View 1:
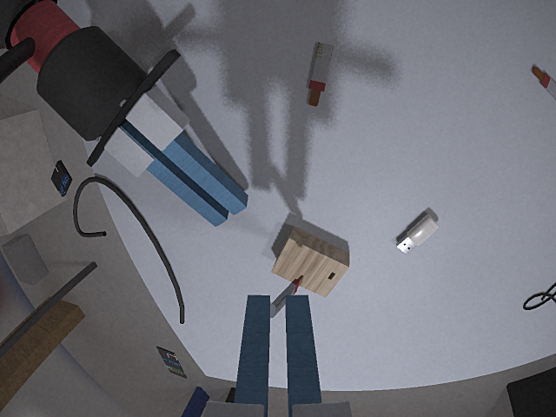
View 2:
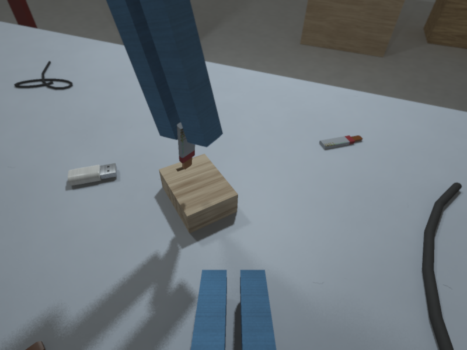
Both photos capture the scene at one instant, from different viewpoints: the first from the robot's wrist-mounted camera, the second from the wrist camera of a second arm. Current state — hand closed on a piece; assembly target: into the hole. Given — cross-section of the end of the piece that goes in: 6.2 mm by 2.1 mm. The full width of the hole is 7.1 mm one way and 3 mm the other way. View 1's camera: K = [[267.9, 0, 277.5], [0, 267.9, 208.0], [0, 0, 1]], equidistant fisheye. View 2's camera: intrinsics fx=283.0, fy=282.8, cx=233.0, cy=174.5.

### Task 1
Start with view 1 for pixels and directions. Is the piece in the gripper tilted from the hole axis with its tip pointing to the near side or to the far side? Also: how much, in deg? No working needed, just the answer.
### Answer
8 degrees to the far side
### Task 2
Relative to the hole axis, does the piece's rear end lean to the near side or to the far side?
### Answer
Near side
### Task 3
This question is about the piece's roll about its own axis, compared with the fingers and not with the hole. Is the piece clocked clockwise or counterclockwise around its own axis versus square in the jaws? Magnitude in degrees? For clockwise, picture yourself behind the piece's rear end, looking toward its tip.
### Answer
Hard to tell from this view: probably between 18 degrees clockwise and 14 degrees counterclockwise. I'd look again from closer, or from another side.
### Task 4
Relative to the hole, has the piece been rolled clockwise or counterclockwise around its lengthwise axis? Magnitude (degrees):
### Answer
Can't tell exactly from this view: somewhere between 2 degrees counterclockwise and 33 degrees counterclockwise. A closer look or another angle would help.
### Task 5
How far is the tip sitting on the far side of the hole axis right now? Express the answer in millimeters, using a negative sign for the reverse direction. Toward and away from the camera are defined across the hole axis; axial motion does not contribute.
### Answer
-10.9
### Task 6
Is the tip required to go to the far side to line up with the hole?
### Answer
Yes
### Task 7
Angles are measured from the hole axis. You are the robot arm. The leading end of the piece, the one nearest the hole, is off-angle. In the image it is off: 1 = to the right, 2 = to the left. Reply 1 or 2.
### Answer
1
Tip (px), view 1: (302,278)
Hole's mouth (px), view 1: (331,276)
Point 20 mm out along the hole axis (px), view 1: (329,293)
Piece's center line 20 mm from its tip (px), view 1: (289,292)
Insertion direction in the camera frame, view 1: [0.24, -0.42, 0.87]
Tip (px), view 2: (187,166)
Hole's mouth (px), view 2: (181,168)
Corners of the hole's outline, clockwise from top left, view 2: (175,169), (184,165), (186,168), (177,171)
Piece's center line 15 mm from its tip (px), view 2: (187,153)
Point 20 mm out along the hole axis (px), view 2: (178,147)
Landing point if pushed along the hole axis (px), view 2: (189,190)
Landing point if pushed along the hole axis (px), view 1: (307,260)
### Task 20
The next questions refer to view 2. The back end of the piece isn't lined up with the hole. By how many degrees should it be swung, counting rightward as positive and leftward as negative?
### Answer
-3°
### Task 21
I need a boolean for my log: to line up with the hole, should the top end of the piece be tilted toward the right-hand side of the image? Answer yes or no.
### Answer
no
